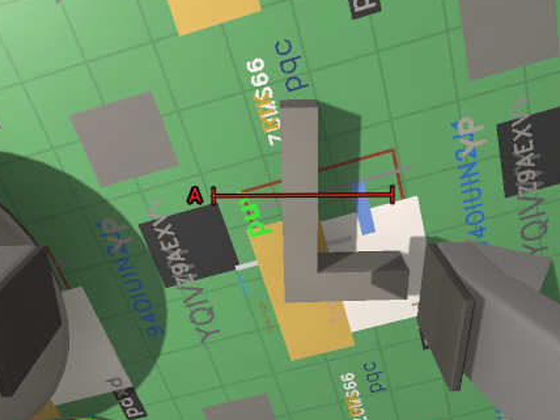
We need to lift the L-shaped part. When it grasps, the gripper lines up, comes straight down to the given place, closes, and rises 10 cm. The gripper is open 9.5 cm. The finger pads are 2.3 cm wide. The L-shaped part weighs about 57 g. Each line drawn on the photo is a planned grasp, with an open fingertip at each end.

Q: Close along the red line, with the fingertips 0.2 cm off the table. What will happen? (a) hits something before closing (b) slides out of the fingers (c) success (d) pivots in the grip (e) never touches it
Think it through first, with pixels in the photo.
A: Open fingertips: (213, 195) and (392, 194)
Way in: clear.
The fingers overlap it by 2.2 cm from their tips.
Width at the pads: 1.7 cm
Once gripped, the pads press on it head-on.
Weight: about 57 g
Center of mass: (319, 228), 1.8 cm horizontally from the middle of where it's gripped
The pads can hold that.
Answer: c
